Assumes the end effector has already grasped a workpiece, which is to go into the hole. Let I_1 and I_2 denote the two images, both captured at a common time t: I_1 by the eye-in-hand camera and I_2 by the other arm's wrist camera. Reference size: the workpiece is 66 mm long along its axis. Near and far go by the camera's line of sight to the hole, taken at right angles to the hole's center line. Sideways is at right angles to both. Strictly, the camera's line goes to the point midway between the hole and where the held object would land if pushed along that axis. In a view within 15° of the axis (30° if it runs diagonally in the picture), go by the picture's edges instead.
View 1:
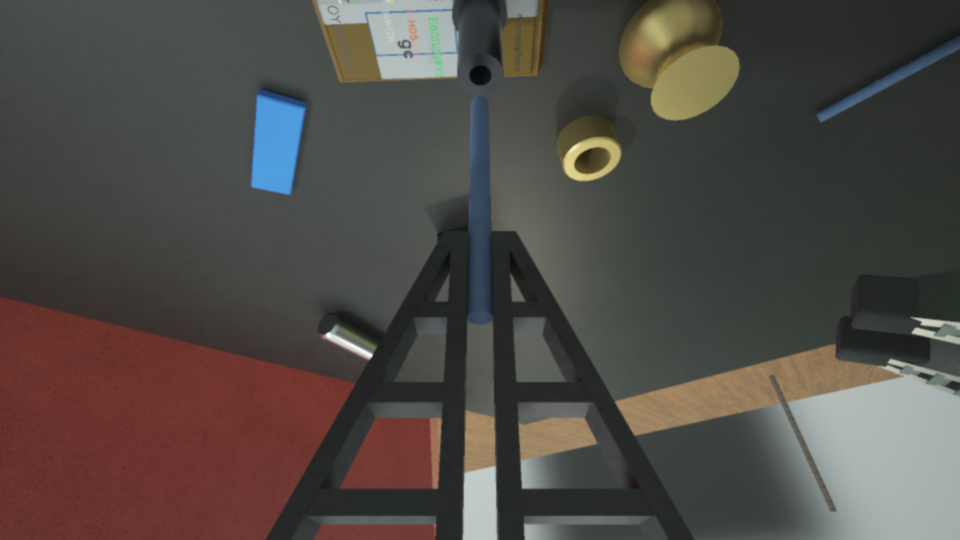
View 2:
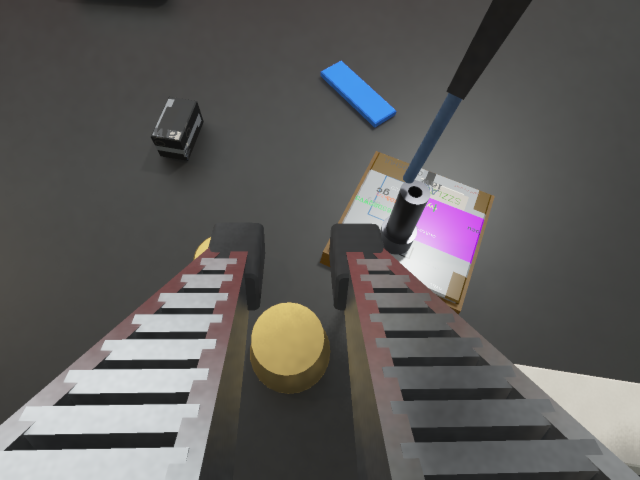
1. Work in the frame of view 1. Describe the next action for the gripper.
Swing the workpiece's rear end 5.7° away from the camera, pivoting on its tip. Move the workpiece 4.5 mm towards the camera. Then slide it straight in.
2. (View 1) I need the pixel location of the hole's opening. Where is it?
(480, 75)
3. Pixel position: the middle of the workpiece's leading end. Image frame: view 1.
(480, 103)
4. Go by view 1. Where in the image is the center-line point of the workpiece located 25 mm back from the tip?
(480, 165)
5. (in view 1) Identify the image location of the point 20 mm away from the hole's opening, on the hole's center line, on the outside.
(481, 127)
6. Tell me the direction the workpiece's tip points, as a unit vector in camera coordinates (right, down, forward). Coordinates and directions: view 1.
[0.00, -0.79, 0.61]
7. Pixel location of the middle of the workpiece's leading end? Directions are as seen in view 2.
(408, 178)
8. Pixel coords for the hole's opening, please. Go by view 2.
(415, 191)
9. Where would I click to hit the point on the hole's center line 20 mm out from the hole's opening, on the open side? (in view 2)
(429, 158)
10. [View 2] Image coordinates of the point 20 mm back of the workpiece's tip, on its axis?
(427, 144)
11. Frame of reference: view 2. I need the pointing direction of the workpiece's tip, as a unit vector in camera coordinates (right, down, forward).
[-0.16, 0.47, 0.87]
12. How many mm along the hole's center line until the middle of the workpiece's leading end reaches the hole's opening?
5.4 mm
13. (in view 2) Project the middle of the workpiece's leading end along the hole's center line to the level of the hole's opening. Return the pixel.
(405, 187)
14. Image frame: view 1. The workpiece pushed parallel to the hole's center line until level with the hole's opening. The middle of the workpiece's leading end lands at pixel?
(479, 90)
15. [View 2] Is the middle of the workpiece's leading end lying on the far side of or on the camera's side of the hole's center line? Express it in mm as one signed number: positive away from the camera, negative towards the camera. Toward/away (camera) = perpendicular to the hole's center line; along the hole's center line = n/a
0.4
